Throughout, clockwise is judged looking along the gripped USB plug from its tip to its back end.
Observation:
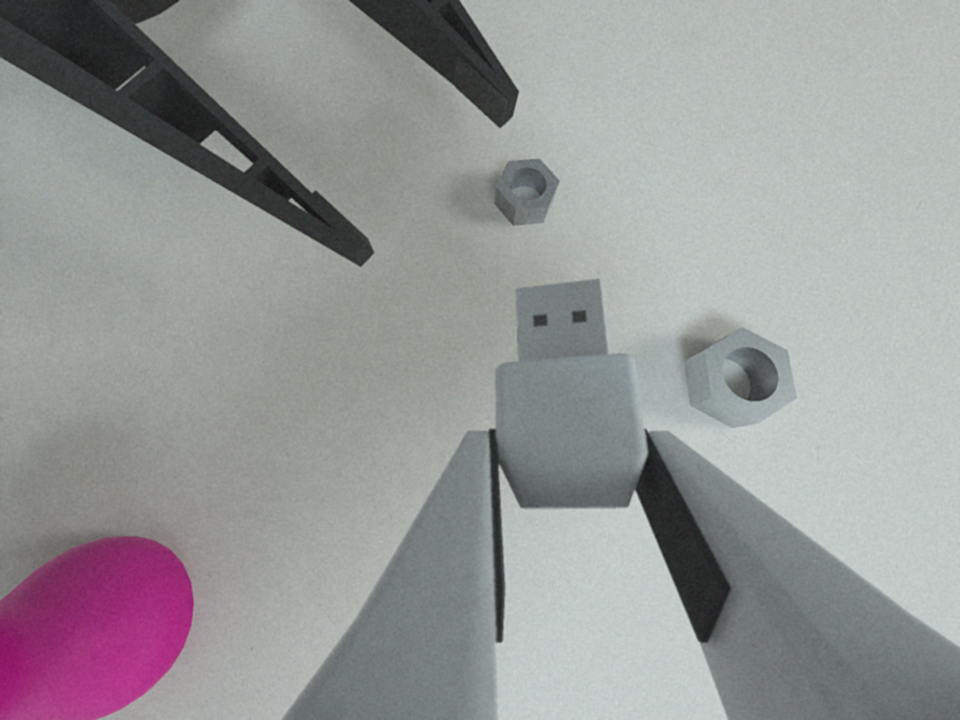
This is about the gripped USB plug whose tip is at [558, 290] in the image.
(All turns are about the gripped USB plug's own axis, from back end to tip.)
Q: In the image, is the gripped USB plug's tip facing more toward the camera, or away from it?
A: Away

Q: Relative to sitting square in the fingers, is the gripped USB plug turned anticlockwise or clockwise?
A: Clockwise

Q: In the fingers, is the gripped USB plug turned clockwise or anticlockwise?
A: Clockwise
